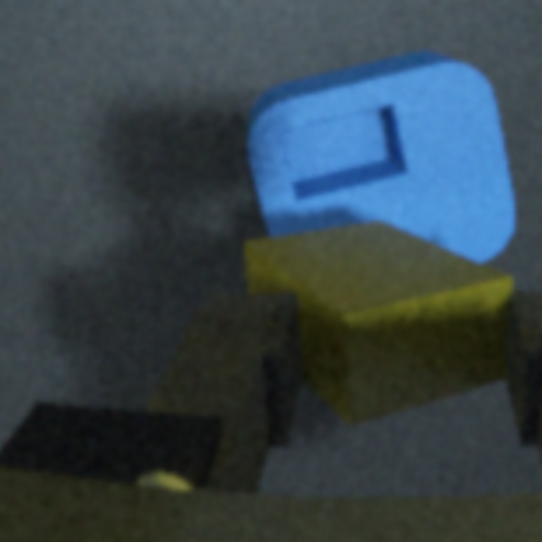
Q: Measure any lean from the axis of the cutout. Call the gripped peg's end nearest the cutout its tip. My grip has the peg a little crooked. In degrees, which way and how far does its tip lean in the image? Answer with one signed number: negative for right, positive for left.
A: 19°

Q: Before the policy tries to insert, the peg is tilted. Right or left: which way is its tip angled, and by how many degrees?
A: Left, 19 degrees

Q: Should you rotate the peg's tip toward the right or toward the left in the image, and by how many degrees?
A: Toward the right, 19°

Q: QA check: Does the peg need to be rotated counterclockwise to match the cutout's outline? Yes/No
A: Yes

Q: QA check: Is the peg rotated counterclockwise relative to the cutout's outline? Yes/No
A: No

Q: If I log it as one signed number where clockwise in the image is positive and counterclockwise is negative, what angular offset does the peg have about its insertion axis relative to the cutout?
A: 11°

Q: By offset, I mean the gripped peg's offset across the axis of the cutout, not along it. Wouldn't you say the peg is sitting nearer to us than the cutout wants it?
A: No

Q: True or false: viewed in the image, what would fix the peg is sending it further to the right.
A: True

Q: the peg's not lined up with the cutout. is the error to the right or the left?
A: to the left
